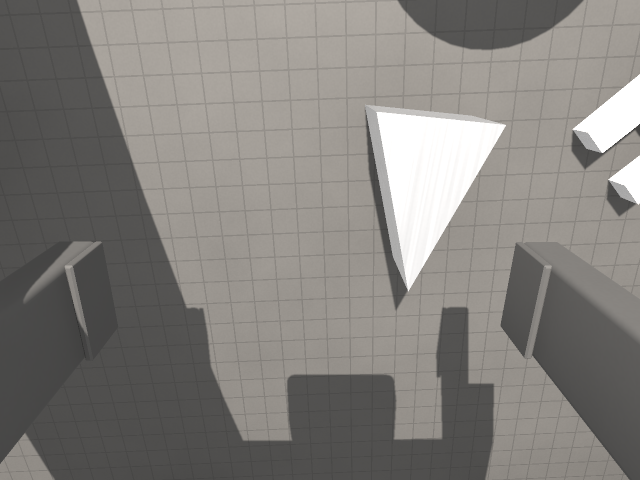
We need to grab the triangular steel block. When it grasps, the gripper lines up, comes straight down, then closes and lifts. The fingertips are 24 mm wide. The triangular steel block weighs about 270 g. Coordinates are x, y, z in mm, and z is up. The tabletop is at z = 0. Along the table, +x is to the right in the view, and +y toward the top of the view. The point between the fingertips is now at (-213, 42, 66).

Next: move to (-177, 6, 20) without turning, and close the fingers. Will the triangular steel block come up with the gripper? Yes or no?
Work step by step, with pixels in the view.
Open fingertips: (274, 314) and (532, 313)
Their height above the table: 20 mm
Way in: clear.
Between the pads: nothing. They close 3 mm to the side of it.
Answer: No

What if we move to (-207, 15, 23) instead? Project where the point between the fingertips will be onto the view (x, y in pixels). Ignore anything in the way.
(327, 297)
